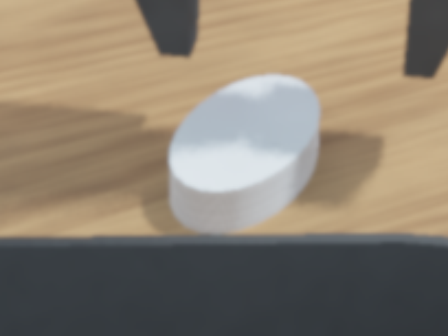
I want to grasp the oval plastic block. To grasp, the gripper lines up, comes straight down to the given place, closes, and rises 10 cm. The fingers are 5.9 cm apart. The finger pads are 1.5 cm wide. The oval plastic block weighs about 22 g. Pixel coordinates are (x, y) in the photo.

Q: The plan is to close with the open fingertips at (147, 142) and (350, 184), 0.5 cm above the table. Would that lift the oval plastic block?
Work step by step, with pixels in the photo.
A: Way in: clear.
The fingers overlap it by 0.8 cm from their tips.
Width at the pads: 3.5 cm
Once gripped, the pads press on it head-on.
Weight: about 22 g
Center of mass: (246, 150), 0.4 cm horizontally from the middle of where it's gripped
The pads can hold that.
Answer: Yes
